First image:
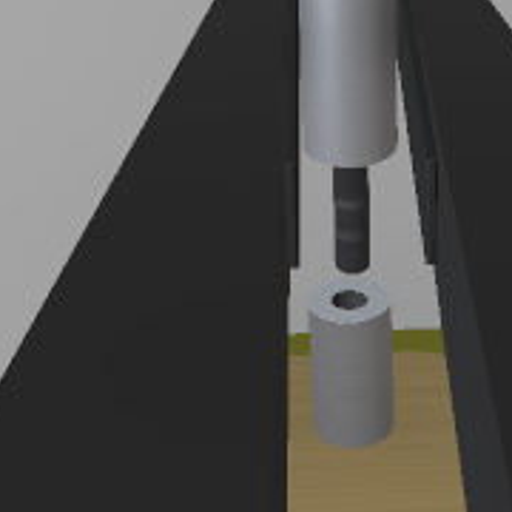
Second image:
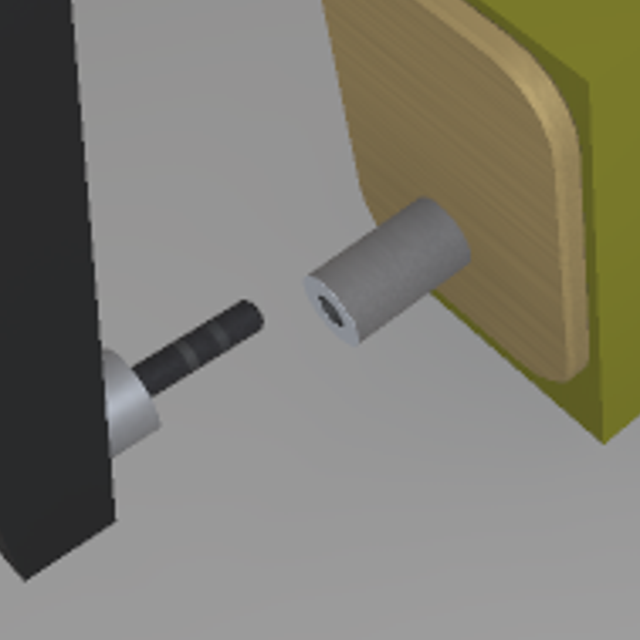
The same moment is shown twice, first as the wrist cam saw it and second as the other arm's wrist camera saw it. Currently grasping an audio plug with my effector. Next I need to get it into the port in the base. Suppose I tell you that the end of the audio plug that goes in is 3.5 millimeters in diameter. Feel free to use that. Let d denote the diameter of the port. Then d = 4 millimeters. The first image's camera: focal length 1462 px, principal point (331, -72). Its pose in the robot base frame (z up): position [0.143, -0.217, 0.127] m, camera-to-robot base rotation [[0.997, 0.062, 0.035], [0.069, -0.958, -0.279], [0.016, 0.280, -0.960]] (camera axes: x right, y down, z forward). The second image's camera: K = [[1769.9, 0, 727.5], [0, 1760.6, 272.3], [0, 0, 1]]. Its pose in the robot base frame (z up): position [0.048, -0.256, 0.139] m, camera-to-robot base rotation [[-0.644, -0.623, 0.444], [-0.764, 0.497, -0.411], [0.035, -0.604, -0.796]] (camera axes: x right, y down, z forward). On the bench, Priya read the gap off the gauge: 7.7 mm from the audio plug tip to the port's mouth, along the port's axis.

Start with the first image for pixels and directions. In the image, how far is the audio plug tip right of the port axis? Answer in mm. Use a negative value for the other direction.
0.4
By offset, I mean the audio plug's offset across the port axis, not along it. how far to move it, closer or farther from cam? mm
farther, 6.9 mm
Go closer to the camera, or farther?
Farther.
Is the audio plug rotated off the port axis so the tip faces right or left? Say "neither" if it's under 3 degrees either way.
neither
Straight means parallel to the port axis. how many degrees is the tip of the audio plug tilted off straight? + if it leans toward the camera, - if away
-4°
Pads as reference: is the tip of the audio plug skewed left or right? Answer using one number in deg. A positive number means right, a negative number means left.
0
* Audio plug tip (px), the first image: (352, 267)
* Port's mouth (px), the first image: (349, 300)
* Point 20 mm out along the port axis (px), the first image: (343, 125)
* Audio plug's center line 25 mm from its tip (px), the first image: (348, 39)
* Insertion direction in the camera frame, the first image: [0.03, 0.96, 0.28]
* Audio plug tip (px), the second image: (256, 312)
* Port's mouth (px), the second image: (331, 311)
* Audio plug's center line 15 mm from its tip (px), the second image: (121, 394)
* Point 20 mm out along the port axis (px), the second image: (167, 427)
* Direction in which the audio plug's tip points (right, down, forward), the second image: [0.70, -0.50, 0.51]
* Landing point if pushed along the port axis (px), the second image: (319, 268)
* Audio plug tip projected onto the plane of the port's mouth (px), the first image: (354, 335)
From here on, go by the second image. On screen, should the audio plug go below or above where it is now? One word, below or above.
below
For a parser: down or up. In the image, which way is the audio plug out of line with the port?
up
